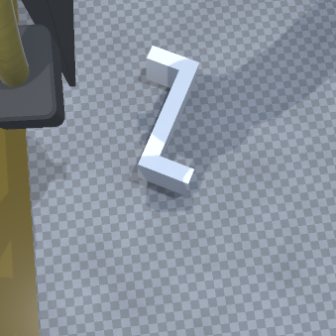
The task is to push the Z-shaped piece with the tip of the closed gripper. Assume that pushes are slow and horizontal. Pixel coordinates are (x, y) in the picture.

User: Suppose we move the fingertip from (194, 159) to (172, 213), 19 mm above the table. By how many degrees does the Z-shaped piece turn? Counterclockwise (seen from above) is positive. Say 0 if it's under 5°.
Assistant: -15

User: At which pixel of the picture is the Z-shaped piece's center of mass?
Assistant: (168, 120)

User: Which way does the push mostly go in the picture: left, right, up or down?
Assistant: down
